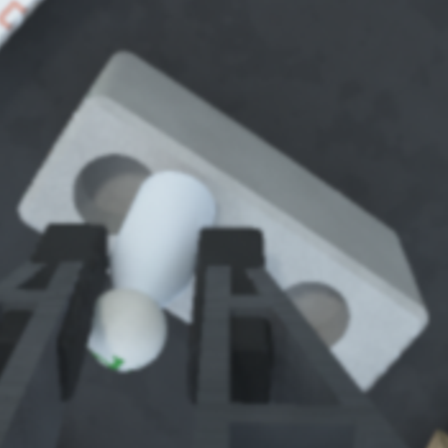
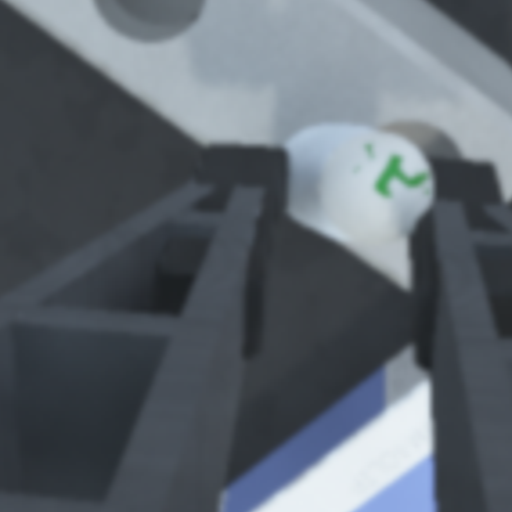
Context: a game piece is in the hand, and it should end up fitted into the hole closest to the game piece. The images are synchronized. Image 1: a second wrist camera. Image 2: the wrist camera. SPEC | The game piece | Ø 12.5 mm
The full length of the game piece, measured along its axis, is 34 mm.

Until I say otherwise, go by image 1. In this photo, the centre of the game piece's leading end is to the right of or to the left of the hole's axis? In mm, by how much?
right, 9.8 mm
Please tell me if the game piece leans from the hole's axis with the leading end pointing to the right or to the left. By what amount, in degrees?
right, 7 degrees
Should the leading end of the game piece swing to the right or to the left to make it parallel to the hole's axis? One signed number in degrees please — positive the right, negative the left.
-7
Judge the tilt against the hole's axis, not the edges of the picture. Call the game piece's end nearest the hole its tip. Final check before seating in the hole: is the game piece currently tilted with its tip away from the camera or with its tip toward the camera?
It is tilted with its tip 20° toward the camera.
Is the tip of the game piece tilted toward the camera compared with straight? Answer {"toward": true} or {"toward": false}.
{"toward": true}
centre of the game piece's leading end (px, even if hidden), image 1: (177, 201)
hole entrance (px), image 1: (115, 195)
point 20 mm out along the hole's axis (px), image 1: (99, 246)
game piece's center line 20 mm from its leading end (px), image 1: (142, 287)
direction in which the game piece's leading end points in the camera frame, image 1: [0.22, -0.71, 0.67]
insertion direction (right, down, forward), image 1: [0.01, -0.48, 0.87]
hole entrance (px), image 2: (408, 175)
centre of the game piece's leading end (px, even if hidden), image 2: (325, 176)
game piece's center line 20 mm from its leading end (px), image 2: (359, 184)
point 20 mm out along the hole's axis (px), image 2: (412, 237)
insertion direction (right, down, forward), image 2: [-0.03, -0.32, 0.95]
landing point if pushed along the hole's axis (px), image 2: (325, 170)
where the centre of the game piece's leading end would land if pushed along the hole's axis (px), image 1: (178, 196)
